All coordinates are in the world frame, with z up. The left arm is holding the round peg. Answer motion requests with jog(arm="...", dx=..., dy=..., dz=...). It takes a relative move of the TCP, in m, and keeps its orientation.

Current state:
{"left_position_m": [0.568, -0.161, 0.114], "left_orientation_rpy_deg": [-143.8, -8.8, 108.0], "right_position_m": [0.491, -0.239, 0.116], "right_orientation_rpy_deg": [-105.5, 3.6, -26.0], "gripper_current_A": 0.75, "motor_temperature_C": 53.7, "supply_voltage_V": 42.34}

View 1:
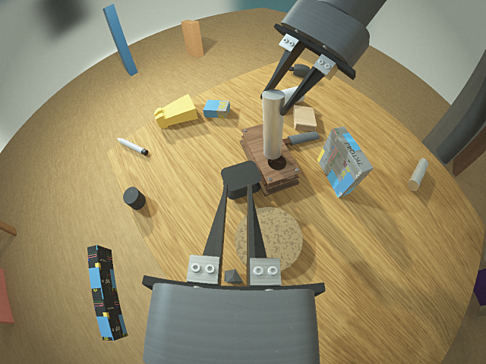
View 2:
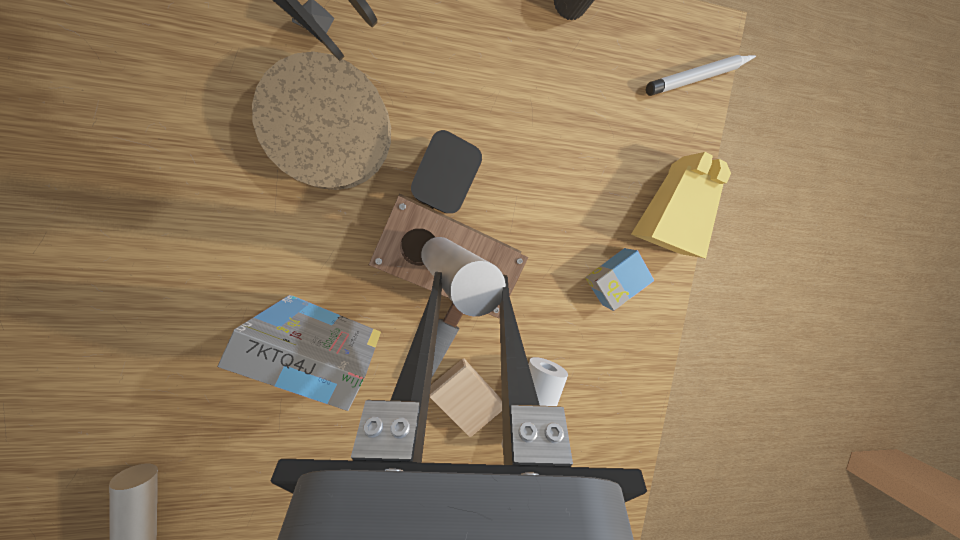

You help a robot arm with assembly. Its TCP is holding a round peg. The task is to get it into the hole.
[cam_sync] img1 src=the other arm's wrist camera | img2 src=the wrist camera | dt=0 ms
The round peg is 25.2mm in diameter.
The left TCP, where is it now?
[0.568, -0.161, 0.114]
